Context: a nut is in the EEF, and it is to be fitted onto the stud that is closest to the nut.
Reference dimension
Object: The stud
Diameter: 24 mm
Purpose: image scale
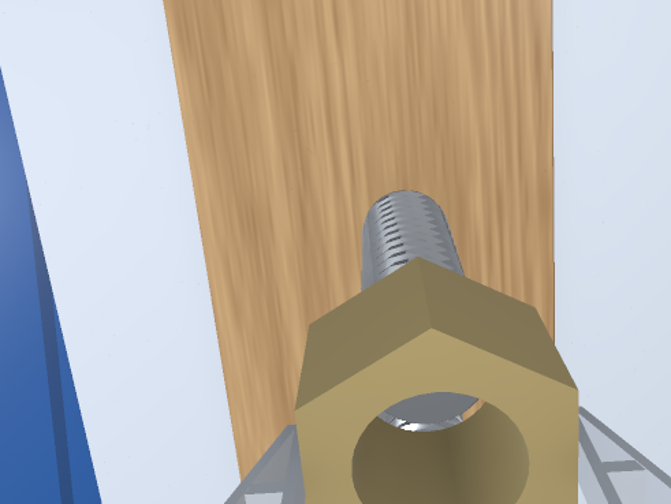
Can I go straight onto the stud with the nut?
Yes. It's lined up and straight, so push it straight on.
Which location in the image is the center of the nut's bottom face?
(425, 371)
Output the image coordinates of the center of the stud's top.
(426, 371)
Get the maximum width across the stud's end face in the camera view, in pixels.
124 px
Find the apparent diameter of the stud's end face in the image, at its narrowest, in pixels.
107 px
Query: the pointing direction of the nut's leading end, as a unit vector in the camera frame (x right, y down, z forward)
[-0.01, -0.23, 0.97]
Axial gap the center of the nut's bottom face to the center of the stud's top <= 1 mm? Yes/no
yes
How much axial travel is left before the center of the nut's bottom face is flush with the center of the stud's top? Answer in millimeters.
0.2 mm
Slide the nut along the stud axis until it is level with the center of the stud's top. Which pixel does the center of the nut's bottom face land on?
(425, 370)
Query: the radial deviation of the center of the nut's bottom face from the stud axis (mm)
0.2 mm
